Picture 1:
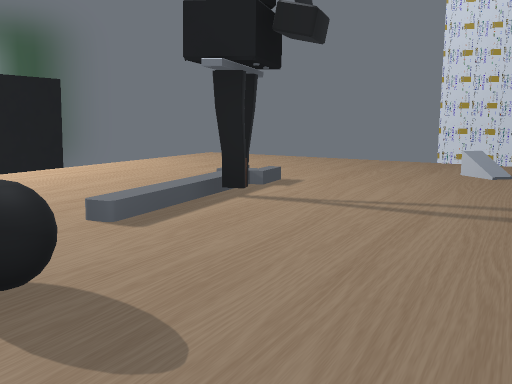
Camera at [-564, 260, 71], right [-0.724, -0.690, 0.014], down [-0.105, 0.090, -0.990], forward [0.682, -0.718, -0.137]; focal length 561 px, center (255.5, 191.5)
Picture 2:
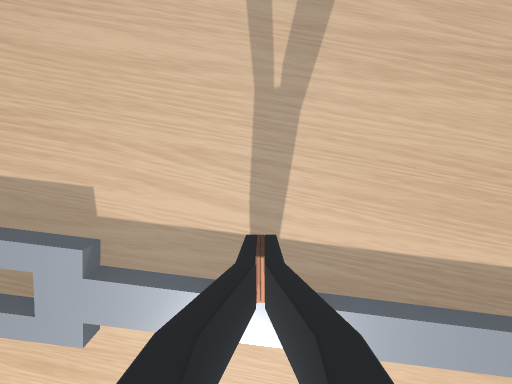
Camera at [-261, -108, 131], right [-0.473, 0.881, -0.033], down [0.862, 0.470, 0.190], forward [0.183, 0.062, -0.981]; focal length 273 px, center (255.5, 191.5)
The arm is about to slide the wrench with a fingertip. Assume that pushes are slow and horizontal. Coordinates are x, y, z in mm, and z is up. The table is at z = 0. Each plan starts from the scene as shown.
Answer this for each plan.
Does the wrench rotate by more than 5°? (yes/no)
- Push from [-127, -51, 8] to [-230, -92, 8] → yes
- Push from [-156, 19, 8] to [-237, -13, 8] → yes
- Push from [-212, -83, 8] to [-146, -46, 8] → yes
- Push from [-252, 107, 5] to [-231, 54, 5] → no
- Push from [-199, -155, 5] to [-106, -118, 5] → yes
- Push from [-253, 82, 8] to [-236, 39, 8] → no
